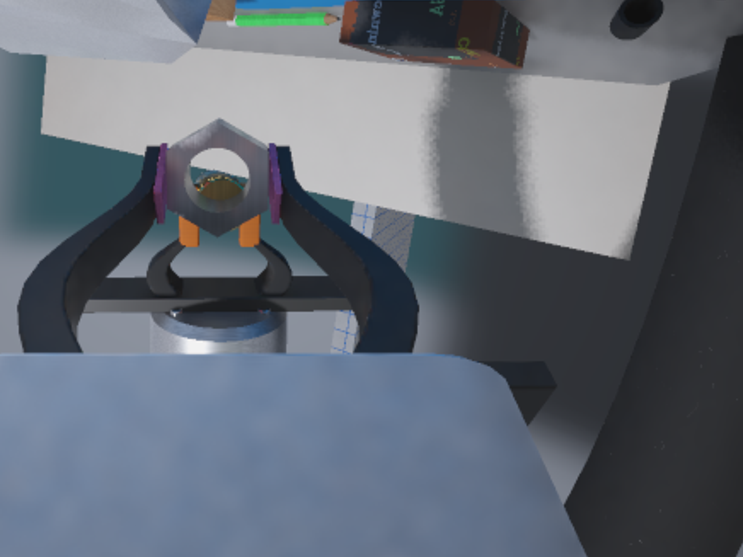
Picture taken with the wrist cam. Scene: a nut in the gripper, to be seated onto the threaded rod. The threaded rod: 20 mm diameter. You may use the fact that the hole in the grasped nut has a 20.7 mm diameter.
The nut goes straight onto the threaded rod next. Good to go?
No. Tilt the nut's back end 5 degrees right and 10 degrees up in the image, pivoting on its leading end. Move the nut 1 mm right and 12 mm down in the image. Then slide it straight on.
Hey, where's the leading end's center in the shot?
(219, 170)
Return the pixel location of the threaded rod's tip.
(222, 205)
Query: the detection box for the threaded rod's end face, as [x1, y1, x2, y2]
[196, 180, 247, 230]
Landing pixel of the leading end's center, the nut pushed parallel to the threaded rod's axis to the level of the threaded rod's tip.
(219, 170)
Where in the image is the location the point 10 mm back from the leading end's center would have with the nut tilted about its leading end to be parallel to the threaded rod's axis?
(220, 171)
